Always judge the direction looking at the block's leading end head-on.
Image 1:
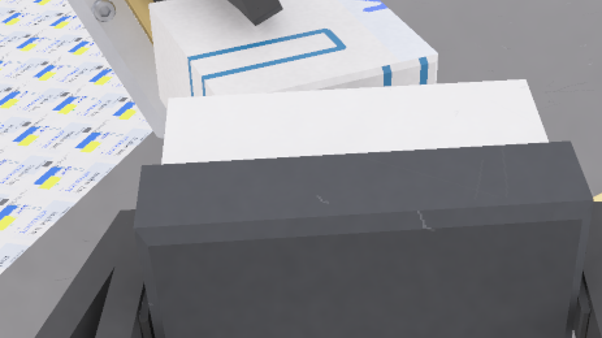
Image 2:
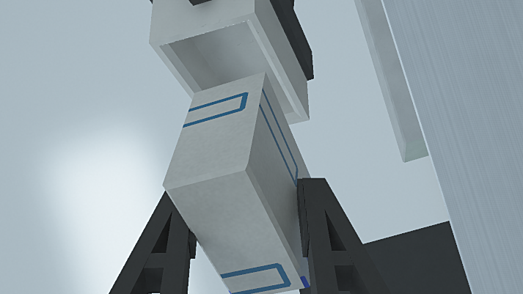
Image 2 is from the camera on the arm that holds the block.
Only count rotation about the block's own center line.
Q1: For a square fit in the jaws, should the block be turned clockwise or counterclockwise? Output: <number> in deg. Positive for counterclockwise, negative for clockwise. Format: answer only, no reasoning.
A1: 22
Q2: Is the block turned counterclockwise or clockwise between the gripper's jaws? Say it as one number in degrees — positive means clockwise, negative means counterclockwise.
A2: 22
